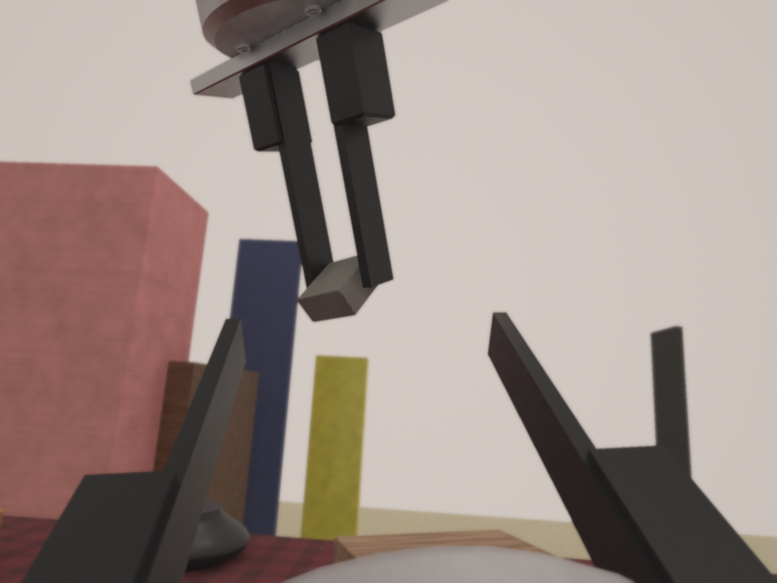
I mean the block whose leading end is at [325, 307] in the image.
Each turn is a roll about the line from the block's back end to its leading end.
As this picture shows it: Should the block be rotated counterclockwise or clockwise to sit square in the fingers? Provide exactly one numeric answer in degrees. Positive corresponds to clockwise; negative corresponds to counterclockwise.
7

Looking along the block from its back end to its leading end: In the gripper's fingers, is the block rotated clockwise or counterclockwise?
clockwise
